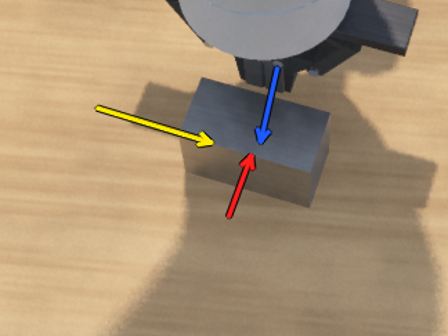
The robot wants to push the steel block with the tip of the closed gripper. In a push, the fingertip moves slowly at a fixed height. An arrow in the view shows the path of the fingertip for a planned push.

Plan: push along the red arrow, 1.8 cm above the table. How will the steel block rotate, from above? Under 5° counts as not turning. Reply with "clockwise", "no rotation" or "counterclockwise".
no rotation
